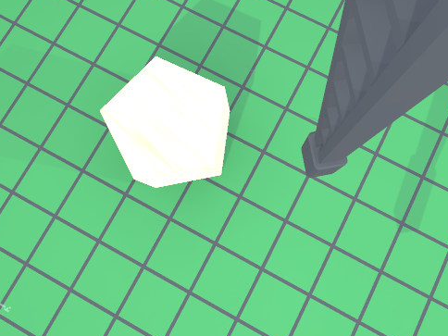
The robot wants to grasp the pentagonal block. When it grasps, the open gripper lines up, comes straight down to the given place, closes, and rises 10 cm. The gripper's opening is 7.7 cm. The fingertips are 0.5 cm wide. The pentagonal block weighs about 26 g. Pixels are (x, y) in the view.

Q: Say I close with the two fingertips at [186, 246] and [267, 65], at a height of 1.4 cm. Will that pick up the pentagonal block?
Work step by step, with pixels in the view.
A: Way in: clear.
The fingers overlap it by 1.9 cm from their tips.
They meet a corner or a slope.
That's too steep for friction to hold.
Answer: No.
